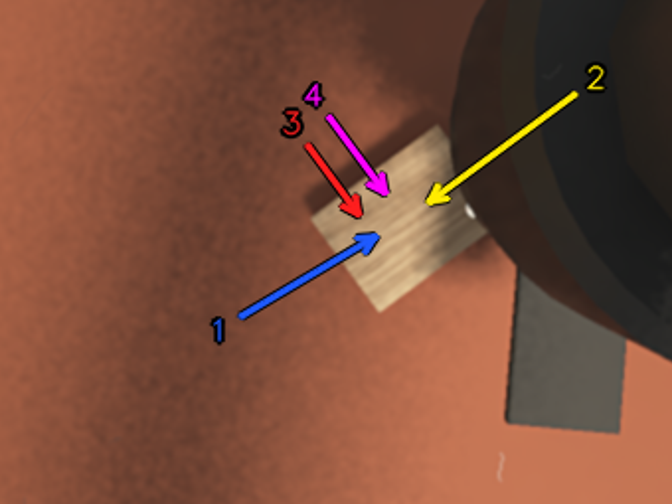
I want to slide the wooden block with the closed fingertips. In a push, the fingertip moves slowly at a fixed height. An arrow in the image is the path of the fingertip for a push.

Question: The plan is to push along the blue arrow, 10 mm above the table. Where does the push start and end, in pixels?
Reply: From (241, 316) to (374, 236)

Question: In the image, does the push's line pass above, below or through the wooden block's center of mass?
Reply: Through it

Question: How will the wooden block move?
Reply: It slides along with almost no turn.
